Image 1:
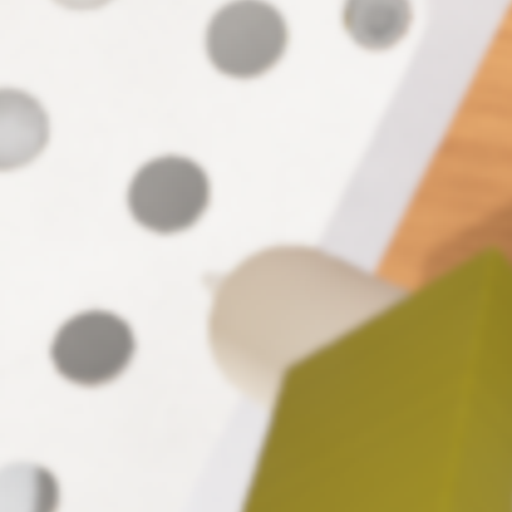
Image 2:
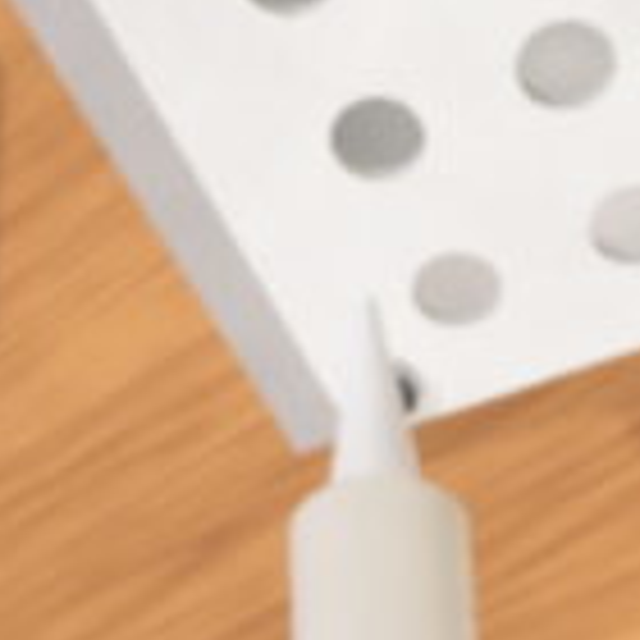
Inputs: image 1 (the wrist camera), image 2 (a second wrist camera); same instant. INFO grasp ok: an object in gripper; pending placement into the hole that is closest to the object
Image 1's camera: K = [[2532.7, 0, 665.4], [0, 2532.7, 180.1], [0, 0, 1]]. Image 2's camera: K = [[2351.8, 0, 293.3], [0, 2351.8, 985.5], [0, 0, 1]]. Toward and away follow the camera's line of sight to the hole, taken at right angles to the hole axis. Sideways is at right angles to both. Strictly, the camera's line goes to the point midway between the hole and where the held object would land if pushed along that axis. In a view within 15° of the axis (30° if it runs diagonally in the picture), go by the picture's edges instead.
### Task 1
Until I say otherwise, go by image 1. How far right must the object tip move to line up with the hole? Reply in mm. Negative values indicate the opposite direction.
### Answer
0.7
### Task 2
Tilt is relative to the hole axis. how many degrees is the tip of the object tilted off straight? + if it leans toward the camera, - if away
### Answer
-6°
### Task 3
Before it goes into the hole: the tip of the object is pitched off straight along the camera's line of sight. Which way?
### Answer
Away from the lens
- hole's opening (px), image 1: (169, 194)
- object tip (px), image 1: (209, 279)
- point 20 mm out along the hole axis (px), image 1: (209, 264)
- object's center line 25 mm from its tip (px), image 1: (297, 330)
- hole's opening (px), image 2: (377, 139)
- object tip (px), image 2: (367, 301)
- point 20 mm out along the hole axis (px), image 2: (369, 288)
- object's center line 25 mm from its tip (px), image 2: (380, 559)
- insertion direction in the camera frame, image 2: [0.06, -0.81, 0.58]
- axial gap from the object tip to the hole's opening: 22.7 mm
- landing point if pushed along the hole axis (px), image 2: (377, 132)
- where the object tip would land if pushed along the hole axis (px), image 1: (164, 199)
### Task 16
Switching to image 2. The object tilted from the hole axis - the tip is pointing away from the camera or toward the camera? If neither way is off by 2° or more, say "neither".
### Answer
toward
